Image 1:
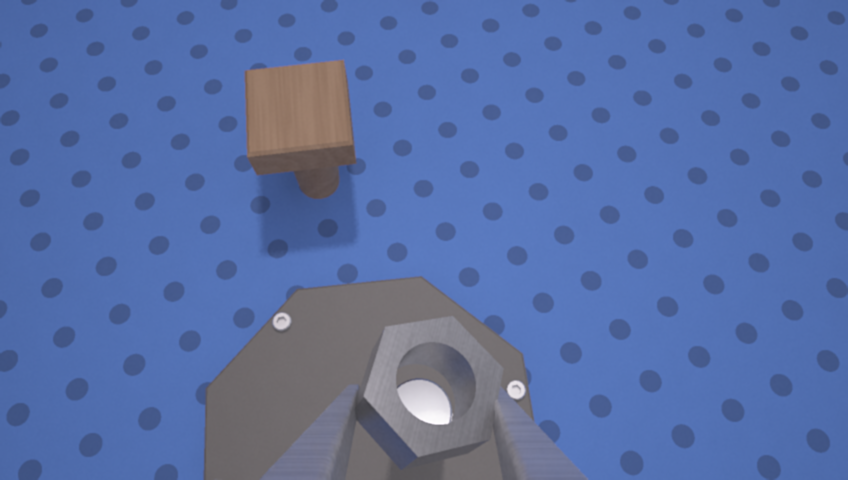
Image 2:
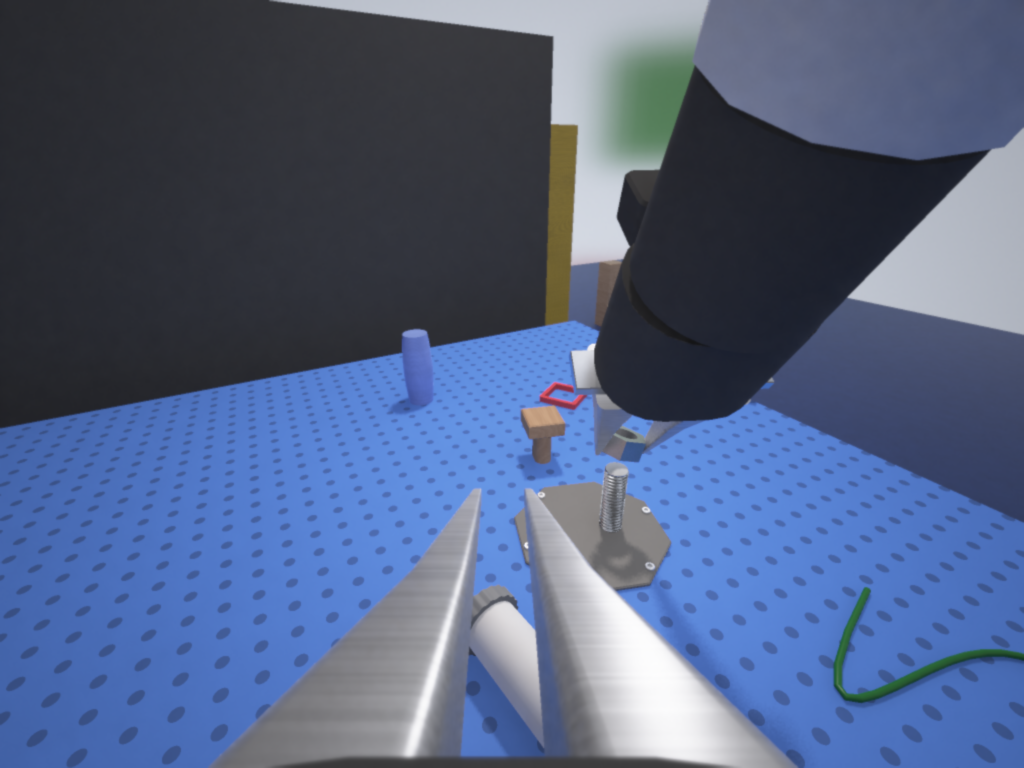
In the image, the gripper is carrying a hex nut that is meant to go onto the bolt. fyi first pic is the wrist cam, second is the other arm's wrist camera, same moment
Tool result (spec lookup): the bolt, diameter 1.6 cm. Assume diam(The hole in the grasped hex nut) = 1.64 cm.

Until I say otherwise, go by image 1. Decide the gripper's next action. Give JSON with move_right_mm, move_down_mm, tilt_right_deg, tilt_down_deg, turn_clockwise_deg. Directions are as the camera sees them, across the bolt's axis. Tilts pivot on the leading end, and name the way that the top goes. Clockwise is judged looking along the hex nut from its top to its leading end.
{"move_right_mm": 0.0, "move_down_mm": 0.8, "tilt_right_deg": -15, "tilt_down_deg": 8, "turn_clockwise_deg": 0}
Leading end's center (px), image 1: (418, 400)
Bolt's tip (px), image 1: (418, 411)
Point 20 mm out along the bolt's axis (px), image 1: (418, 399)
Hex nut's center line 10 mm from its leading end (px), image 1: (431, 387)
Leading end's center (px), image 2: (618, 452)
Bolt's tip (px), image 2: (616, 468)
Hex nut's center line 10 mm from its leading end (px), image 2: (623, 438)
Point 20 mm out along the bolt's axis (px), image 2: (619, 443)
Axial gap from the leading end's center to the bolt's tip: 0.012 m
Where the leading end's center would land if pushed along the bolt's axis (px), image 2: (616, 467)
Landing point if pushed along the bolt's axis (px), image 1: (419, 408)

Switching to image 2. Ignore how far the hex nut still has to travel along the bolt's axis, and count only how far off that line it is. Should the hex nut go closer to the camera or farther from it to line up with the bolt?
Closer

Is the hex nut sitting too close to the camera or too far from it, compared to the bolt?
Too far

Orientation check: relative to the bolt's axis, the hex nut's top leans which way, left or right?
Right
